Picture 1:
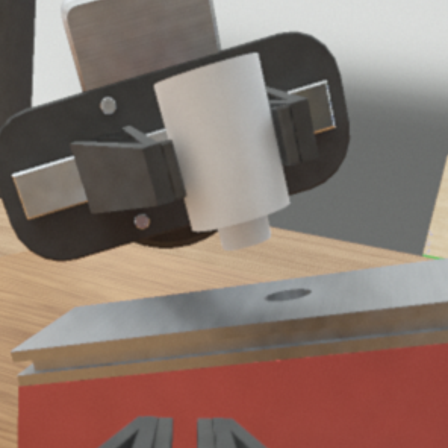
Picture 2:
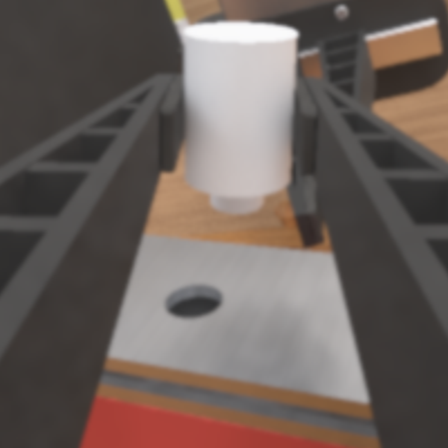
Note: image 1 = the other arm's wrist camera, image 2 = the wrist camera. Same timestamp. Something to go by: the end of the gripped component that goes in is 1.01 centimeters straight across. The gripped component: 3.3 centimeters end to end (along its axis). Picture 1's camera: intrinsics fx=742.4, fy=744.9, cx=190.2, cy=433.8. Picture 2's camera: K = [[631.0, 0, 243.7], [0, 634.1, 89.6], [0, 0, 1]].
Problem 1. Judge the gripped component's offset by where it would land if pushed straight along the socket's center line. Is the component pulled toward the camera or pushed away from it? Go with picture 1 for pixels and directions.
pulled
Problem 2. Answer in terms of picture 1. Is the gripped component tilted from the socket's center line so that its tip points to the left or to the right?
right
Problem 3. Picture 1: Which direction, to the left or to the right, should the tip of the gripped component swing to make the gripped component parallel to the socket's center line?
left
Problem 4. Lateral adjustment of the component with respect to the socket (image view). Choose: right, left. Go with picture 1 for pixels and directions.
Right
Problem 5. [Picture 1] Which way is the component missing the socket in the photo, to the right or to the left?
It's missing it to the left.
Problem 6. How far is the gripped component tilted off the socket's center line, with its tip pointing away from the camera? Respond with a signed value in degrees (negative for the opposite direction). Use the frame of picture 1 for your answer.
1
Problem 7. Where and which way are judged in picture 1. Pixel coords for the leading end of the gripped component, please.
(247, 243)
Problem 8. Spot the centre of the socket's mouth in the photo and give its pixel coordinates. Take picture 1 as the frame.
(287, 295)
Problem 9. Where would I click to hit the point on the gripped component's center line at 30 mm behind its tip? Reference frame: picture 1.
(208, 84)
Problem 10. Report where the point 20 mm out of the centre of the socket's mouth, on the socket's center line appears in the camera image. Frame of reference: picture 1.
(275, 201)
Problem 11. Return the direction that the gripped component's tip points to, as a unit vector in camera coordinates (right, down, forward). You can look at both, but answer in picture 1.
[0.27, 0.89, 0.37]
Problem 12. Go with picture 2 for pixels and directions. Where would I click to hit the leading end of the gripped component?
(236, 202)
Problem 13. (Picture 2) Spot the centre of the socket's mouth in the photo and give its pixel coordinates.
(193, 300)
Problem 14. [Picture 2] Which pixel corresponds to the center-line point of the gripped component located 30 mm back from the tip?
(240, 45)
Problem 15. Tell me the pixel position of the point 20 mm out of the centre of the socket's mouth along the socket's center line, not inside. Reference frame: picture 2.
(183, 197)
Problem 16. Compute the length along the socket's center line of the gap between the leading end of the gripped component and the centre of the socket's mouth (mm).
14 mm
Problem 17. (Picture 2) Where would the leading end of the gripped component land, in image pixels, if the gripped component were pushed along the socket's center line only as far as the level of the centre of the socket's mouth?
(242, 269)
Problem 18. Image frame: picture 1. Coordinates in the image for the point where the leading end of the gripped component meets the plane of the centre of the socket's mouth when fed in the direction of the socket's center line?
(257, 311)
